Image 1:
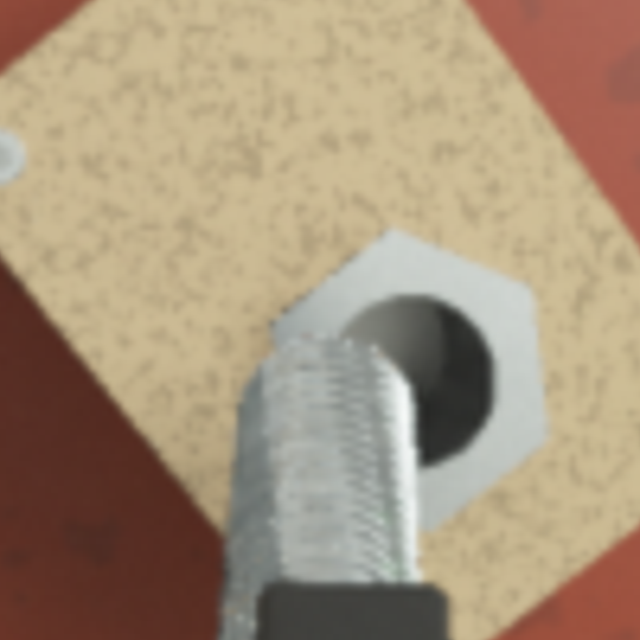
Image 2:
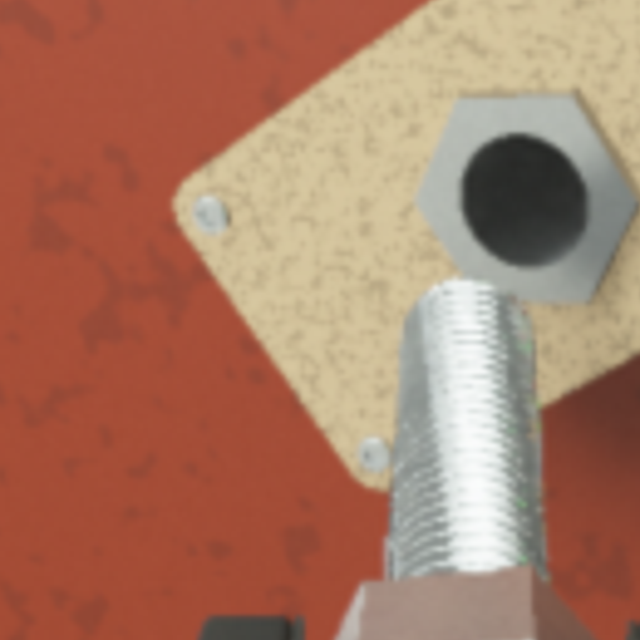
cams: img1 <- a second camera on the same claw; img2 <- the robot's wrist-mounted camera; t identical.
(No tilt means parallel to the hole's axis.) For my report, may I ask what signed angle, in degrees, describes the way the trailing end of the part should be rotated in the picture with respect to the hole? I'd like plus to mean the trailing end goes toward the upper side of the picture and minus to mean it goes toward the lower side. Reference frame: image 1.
+21°
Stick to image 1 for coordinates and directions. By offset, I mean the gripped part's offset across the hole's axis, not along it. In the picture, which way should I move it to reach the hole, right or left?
right
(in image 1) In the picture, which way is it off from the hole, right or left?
left
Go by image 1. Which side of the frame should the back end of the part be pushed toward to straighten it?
Right
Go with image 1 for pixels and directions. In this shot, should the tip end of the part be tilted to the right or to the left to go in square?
It should be tilted to the left.
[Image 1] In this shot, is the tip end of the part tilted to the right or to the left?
It's tilted to the right.
